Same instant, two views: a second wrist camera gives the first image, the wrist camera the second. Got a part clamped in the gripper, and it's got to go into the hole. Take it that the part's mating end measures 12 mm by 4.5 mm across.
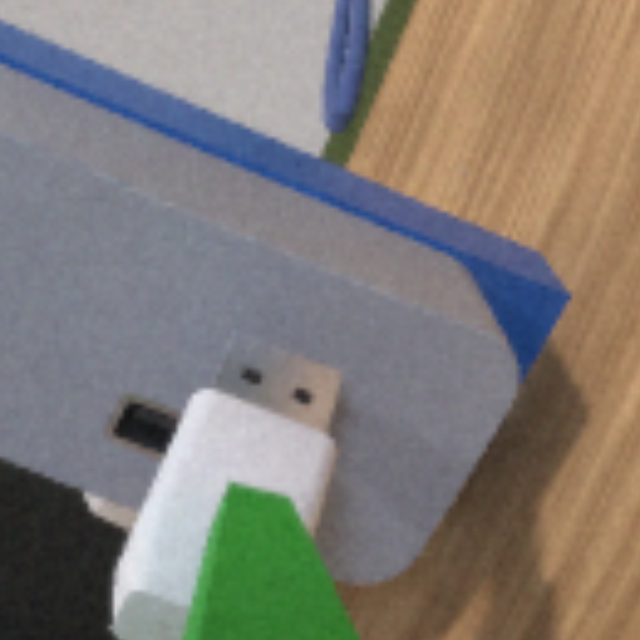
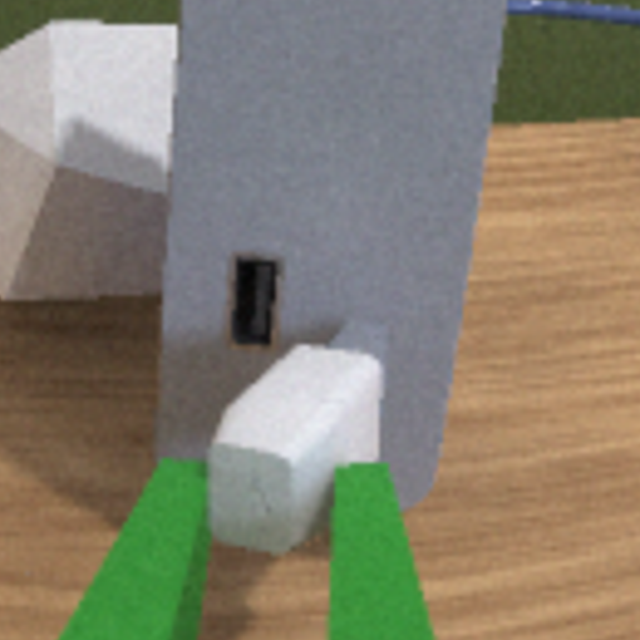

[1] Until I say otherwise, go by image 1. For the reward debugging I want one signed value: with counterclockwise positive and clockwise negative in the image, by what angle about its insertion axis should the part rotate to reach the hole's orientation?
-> -6.0°
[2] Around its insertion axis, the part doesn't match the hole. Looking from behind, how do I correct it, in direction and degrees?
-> Clockwise by 6.0°
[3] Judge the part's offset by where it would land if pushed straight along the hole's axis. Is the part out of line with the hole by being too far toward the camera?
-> Yes
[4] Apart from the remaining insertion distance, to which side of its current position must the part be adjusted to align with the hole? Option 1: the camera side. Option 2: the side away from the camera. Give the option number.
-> 2
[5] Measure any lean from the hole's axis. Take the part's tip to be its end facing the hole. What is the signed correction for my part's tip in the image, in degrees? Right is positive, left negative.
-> -16.4°
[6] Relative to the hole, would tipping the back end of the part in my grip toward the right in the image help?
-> Yes
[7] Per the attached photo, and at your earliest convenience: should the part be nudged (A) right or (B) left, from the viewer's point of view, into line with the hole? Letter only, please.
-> B
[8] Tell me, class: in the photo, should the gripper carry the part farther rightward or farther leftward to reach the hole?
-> It should carry it farther leftward.
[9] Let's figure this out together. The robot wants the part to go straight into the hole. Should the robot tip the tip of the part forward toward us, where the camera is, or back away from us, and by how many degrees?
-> Back away from us, 12.8 degrees.
